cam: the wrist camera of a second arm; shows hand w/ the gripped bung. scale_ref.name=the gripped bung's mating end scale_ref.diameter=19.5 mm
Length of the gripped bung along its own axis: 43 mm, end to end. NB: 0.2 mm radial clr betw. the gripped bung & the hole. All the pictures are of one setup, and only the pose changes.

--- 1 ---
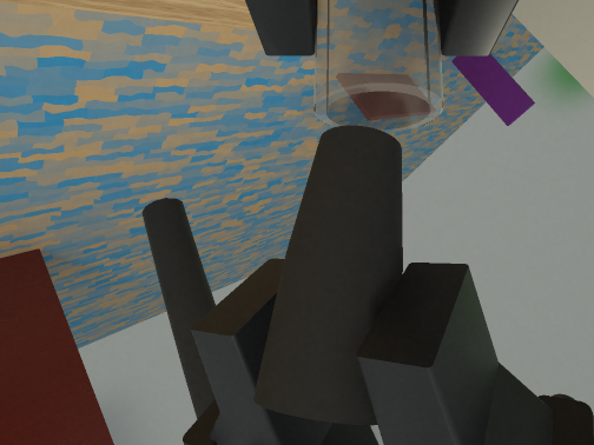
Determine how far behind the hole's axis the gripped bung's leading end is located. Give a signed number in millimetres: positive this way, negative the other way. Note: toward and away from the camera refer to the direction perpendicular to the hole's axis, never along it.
-1.0
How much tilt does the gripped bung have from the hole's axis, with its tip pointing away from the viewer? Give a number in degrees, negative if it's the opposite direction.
10
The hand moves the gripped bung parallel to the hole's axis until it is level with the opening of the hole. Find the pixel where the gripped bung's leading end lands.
x=360, y=111

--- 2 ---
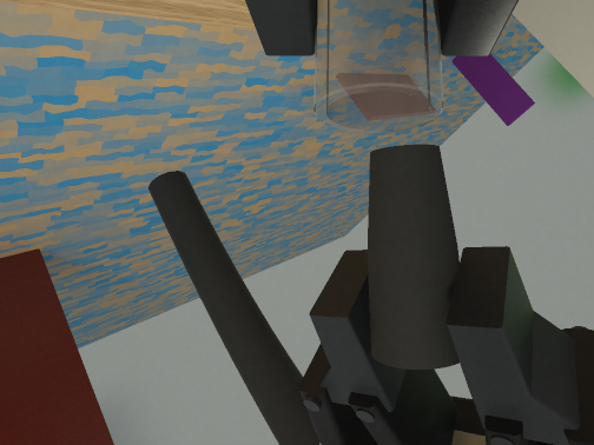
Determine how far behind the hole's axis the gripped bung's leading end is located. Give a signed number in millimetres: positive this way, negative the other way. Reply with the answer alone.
13.8
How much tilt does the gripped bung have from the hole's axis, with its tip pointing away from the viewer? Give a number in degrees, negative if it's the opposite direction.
-8
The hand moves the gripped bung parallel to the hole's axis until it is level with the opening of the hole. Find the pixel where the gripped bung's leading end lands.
x=404, y=134

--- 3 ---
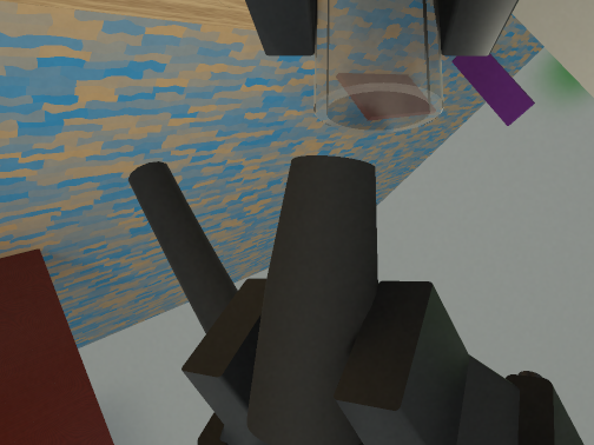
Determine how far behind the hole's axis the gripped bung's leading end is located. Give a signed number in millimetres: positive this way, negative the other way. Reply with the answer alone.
-1.9
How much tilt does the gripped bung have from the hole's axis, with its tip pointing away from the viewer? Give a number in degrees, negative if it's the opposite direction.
-3
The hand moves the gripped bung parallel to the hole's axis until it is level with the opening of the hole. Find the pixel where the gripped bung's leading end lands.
x=334, y=109

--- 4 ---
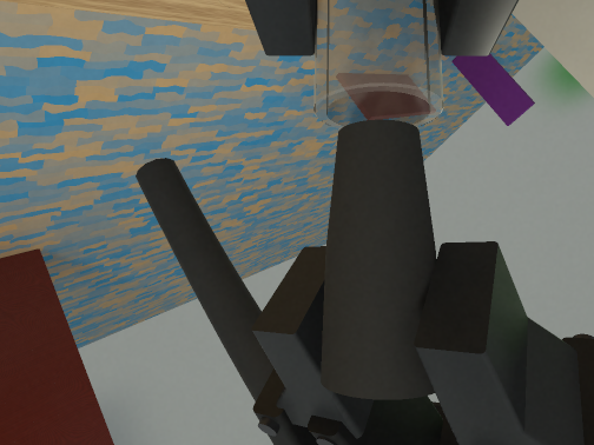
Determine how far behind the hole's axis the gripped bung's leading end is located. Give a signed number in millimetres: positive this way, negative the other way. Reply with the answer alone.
0.0
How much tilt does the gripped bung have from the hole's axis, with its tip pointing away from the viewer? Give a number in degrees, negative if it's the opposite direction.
0
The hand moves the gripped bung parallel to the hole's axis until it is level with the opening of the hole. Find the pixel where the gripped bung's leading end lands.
x=378, y=113

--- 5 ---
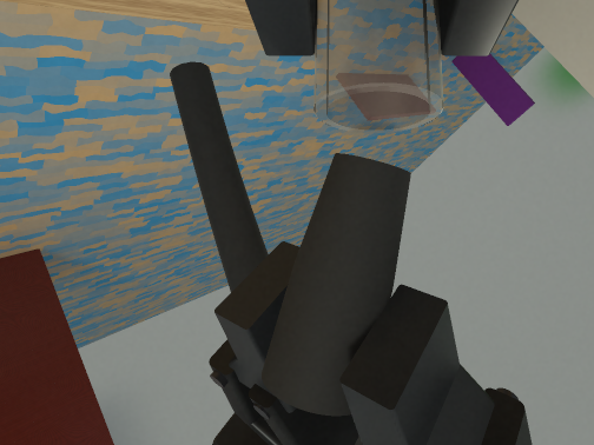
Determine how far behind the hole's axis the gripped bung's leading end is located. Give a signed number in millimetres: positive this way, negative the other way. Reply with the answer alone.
3.1
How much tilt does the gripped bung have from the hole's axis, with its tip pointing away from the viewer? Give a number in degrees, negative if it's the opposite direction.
-8
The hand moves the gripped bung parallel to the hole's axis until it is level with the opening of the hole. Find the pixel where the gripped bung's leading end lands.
x=372, y=119

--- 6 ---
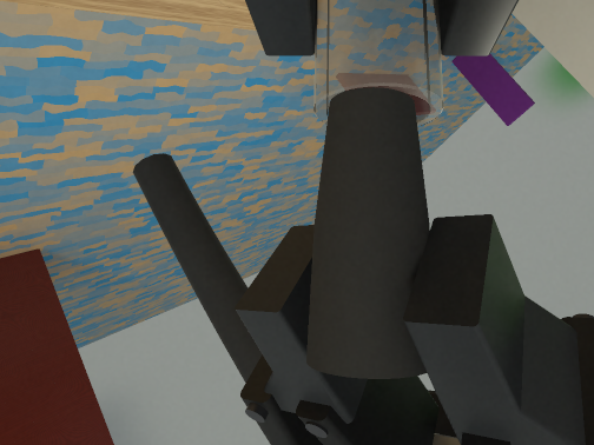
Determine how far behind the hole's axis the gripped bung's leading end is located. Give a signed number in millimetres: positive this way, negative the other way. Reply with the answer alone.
-4.6
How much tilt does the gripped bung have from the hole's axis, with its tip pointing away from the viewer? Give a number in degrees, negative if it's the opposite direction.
0
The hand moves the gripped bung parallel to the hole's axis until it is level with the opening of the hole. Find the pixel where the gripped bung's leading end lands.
x=371, y=104

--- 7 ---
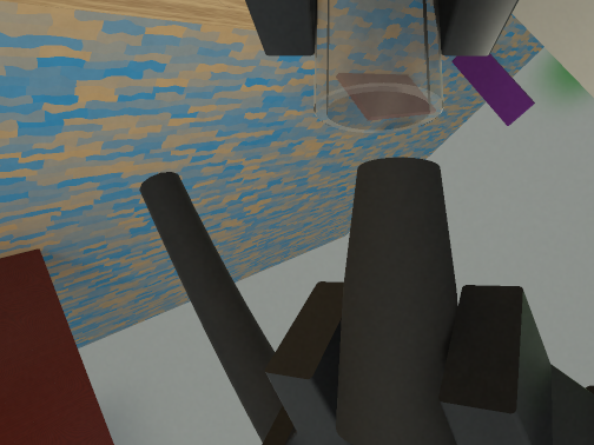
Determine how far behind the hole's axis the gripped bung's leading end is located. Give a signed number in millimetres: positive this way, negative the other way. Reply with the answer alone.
0.5
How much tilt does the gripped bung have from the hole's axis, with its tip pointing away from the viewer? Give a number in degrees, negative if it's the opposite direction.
2
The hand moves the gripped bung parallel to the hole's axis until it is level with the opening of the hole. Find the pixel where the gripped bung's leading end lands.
x=396, y=113

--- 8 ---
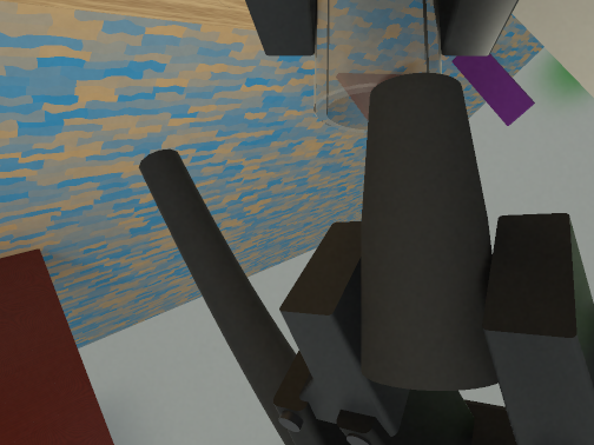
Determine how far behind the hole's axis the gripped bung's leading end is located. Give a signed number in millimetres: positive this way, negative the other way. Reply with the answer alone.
-8.8
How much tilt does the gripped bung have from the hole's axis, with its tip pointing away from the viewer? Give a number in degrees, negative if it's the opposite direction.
0
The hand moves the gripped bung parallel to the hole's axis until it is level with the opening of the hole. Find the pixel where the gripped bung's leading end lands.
x=415, y=92
